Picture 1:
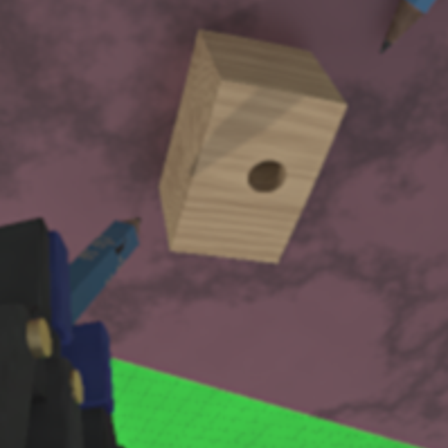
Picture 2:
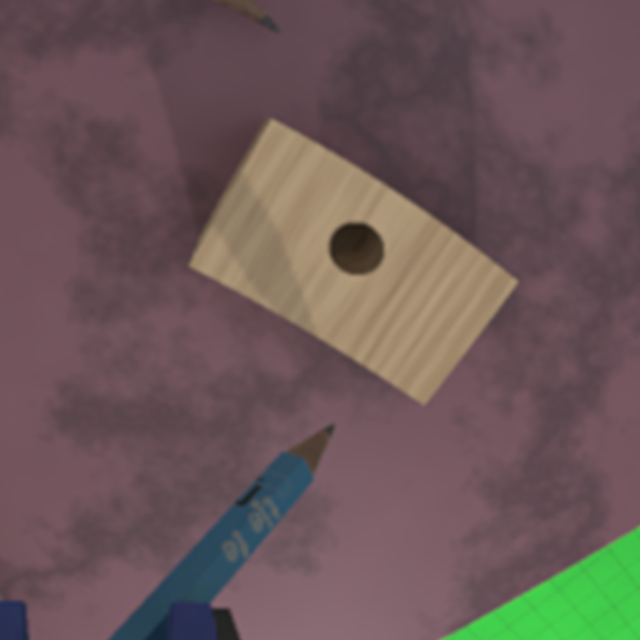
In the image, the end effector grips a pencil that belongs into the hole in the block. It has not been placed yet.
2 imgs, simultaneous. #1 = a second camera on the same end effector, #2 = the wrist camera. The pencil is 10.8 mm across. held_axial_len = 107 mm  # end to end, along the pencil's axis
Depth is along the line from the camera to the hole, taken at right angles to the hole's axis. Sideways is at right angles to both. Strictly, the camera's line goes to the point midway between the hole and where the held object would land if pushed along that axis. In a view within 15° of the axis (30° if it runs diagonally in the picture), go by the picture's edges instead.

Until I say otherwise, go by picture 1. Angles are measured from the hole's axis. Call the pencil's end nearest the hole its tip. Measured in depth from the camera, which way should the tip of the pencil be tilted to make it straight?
Toward the camera

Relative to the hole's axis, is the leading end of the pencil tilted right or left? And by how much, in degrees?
Right, 11 degrees
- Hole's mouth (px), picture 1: (267, 176)
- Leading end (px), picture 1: (138, 218)
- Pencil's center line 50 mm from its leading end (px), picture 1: (88, 273)
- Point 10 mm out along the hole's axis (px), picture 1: (274, 197)
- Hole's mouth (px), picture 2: (356, 248)
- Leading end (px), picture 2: (333, 425)
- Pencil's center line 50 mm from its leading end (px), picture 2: (222, 552)
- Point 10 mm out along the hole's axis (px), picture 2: (363, 258)
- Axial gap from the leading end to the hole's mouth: 7 mm
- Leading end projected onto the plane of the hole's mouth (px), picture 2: (330, 412)
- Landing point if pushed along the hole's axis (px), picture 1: (136, 204)
